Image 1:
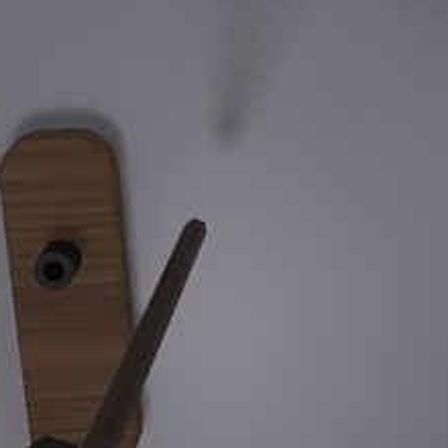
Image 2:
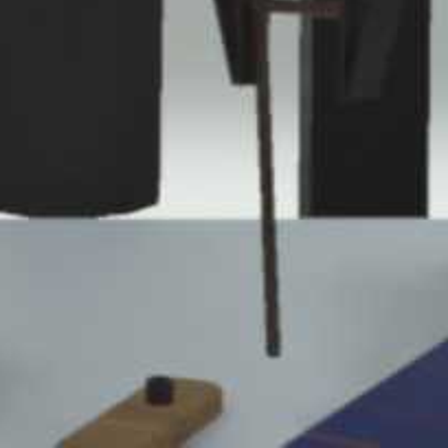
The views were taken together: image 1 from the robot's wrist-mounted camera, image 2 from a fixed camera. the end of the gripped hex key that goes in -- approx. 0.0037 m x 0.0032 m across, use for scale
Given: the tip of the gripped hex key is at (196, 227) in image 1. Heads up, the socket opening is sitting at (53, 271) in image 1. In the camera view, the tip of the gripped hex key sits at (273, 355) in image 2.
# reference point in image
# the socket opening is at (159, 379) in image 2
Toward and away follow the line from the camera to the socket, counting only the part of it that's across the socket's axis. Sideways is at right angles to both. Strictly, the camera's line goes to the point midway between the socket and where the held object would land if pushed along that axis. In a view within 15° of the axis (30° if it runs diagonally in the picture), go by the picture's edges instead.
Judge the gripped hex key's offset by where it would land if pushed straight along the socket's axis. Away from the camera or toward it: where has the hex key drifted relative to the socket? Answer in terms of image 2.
Toward it
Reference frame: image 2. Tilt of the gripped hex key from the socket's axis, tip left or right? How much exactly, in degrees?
Right, 3°
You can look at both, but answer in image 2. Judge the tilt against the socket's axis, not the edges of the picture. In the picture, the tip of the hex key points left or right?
right
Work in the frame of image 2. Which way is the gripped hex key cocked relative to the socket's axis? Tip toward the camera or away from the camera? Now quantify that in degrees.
Away, 1°
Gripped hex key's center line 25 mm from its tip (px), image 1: (163, 303)
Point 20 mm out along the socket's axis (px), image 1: (17, 327)
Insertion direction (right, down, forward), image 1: [-0.01, -0.25, 0.97]
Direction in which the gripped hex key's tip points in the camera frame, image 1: [0.03, -0.29, 0.96]
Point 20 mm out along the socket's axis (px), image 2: (160, 295)
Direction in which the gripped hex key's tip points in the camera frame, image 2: [0.04, 1.00, 0.06]
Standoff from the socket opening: 6 mm
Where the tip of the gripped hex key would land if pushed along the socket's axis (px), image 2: (273, 381)
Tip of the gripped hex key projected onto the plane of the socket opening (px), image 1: (201, 213)
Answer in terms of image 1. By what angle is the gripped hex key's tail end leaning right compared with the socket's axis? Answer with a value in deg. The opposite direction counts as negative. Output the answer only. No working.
-1
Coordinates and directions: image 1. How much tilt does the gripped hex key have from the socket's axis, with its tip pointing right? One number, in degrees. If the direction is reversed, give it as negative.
1
